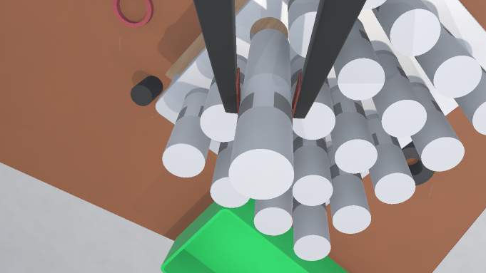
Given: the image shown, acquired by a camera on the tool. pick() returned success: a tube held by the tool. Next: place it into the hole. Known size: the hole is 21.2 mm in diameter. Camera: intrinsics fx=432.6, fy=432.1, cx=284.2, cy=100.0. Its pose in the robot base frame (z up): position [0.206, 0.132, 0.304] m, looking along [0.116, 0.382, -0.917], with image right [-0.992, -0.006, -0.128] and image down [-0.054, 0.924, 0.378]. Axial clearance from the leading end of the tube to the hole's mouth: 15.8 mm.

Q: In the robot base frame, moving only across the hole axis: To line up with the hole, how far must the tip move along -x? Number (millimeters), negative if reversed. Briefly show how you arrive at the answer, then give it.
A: Move right ≈ -0.9 mm, along [-0.99, 0.08, -0.14]
Move to the far side ≈ 0.0 mm, along [0.09, 0.99, -0.11]
x: -0.9 × -0.99 + 0.0 × 0.09 = 0.9 mm
So: -0.9
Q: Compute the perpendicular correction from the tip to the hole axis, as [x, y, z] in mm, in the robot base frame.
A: [0.9, 0.0, 0.1]
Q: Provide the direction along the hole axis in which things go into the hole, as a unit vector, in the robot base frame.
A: [0.13, -0.13, -0.98]
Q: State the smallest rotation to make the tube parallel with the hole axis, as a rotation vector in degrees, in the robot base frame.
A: [1, 0, 0]
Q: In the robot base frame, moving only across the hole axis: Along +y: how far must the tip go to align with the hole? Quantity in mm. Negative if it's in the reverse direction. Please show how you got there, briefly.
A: Move right ≈ -0.9 mm, along [-0.99, 0.08, -0.14]
Move to the far side ≈ 0.0 mm, along [0.09, 0.99, -0.11]
y: -0.9 × 0.08 + 0.0 × 0.99 = -0.1 mm
So: -0.1
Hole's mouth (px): (268, 35)
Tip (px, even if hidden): (269, 46)
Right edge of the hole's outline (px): (288, 37)
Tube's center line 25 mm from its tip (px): (268, 68)
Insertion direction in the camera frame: [0.00, -0.50, 0.87]
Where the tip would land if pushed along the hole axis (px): (270, 35)
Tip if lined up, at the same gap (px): (268, 46)
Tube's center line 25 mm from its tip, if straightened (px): (268, 67)
